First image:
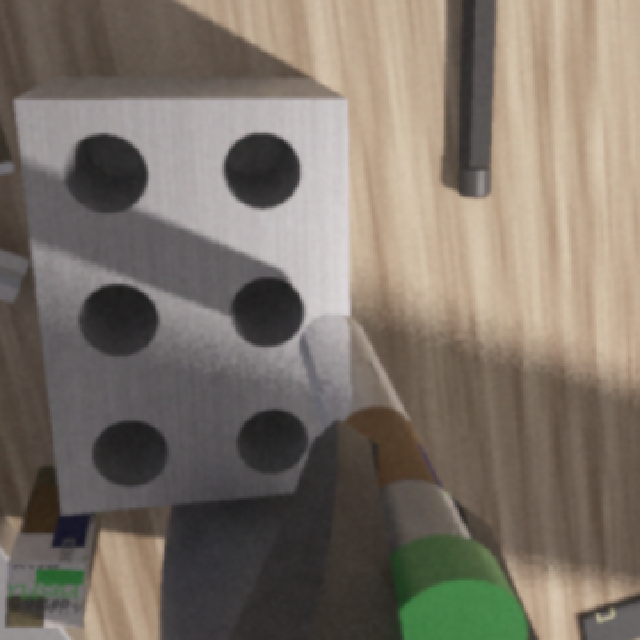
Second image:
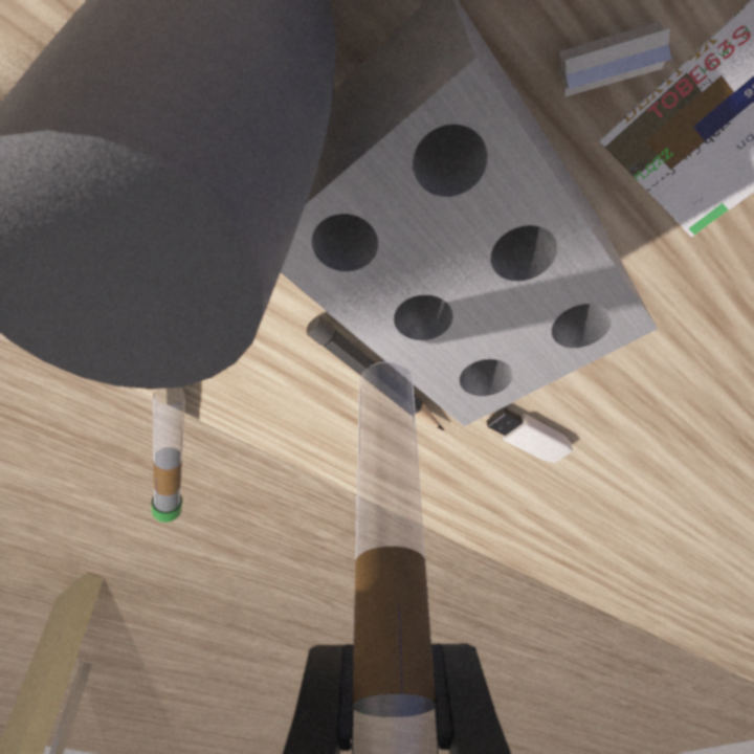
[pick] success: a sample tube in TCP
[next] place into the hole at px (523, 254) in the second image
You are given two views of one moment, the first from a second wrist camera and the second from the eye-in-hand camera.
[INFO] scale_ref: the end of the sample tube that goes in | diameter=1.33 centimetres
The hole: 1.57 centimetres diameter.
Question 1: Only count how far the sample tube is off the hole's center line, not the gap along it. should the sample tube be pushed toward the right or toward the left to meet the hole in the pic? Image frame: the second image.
toward the right
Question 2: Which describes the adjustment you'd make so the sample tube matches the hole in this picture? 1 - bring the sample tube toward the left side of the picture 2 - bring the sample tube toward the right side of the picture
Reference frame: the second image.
2
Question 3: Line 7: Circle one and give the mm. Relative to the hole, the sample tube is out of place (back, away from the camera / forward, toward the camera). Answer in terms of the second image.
Back, away from the camera, 18.0 mm
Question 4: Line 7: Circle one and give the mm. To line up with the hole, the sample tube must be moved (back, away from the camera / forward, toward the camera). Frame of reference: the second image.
Forward, toward the camera, 18.0 mm
